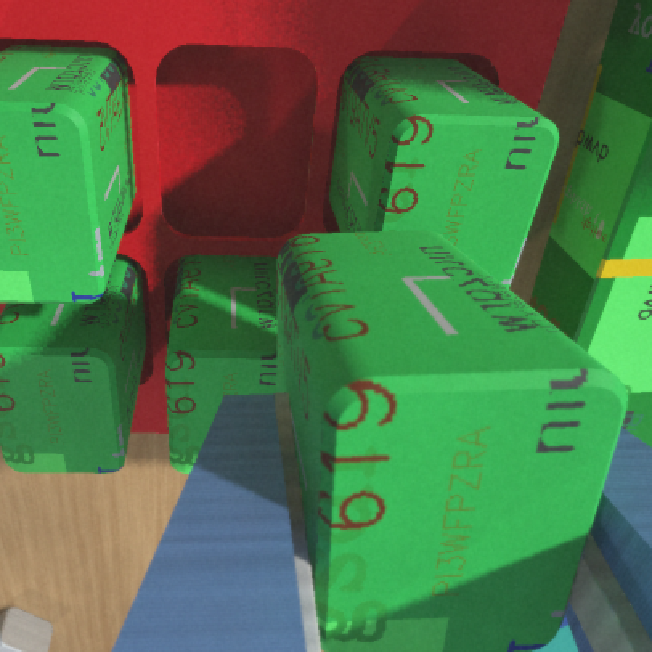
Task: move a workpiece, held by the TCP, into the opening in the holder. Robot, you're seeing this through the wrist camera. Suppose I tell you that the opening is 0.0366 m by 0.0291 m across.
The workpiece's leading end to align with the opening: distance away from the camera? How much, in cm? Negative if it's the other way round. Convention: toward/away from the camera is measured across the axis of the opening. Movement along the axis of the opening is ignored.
-1.69
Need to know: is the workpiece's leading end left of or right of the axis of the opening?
right
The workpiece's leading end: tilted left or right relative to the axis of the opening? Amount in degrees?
3° left
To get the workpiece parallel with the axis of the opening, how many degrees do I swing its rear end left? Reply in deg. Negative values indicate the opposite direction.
3
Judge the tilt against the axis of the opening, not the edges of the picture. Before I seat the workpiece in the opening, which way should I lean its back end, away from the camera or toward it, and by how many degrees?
Away from the camera, by 10 degrees.
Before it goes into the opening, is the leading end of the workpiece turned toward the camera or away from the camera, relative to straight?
away
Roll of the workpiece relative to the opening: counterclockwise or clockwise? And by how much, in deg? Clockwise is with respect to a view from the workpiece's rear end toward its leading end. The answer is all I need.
3° counterclockwise
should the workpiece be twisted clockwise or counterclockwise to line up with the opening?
clockwise
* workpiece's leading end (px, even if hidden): (356, 334)
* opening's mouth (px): (235, 152)
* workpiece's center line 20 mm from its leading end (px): (392, 405)
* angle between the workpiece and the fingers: 11°
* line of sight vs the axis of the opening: 18°
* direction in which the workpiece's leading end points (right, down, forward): [-0.03, -0.44, 0.90]
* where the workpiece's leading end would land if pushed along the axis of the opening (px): (320, 217)
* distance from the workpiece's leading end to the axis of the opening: 2.18 cm
